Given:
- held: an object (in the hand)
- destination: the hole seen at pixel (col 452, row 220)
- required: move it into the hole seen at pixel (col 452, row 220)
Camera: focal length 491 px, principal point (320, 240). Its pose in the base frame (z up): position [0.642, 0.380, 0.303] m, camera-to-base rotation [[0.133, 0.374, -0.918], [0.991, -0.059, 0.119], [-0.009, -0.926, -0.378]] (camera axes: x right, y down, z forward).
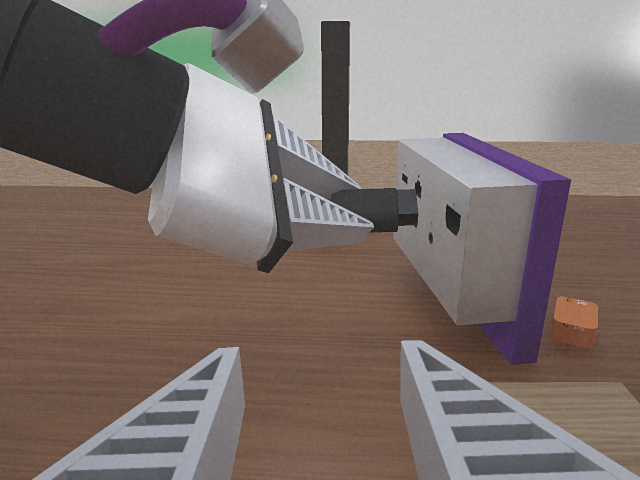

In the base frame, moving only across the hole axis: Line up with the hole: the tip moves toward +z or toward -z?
-z
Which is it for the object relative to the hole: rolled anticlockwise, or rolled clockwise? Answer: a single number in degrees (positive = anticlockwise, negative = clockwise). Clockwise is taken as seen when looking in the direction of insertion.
-25
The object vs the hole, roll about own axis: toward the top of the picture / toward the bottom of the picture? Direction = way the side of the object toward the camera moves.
down
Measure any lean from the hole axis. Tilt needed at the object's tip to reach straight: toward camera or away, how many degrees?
Away, 13°
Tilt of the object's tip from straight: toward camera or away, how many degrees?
Toward, 13°
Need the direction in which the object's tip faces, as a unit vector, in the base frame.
[0.23, 0.97, 0.06]
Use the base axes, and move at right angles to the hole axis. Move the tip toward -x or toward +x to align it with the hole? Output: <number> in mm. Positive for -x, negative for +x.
-16.3
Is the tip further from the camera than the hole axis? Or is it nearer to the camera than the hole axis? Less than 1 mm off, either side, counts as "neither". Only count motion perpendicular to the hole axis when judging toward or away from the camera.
further
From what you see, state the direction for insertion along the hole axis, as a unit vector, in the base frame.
[0.00, 1.00, 0.00]
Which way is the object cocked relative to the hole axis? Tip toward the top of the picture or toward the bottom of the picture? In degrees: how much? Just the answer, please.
1 deg down
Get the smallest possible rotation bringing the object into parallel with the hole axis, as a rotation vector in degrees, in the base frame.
[-3, 0, 13]
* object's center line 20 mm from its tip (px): (379, 210)
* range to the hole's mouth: 25.9 cm
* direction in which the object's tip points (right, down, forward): [0.99, -0.02, -0.11]
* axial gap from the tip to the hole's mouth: 13.6 mm
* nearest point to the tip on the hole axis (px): (426, 222)
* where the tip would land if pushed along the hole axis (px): (441, 207)
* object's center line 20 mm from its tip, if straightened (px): (380, 210)
